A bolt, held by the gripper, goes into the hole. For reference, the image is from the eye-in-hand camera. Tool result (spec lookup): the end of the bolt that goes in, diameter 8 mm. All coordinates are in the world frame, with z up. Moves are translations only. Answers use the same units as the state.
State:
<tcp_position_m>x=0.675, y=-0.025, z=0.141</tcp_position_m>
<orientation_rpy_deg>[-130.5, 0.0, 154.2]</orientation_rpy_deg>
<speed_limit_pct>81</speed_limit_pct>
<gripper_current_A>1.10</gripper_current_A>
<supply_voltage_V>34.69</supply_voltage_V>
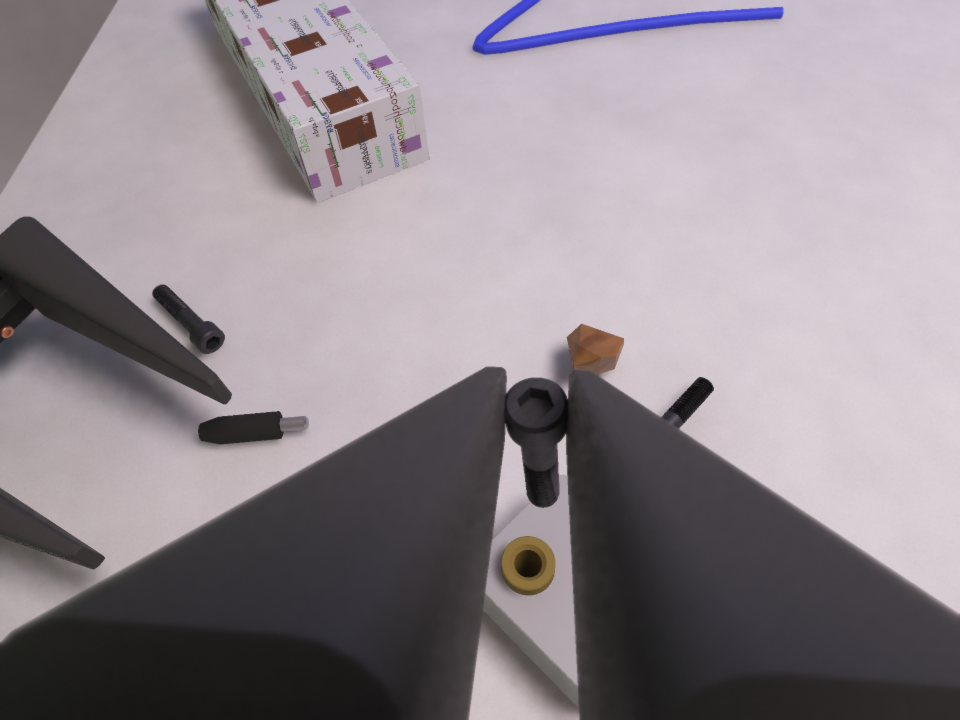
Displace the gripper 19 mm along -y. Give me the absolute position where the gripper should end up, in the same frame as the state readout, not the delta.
x=0.675, y=-0.044, z=0.141
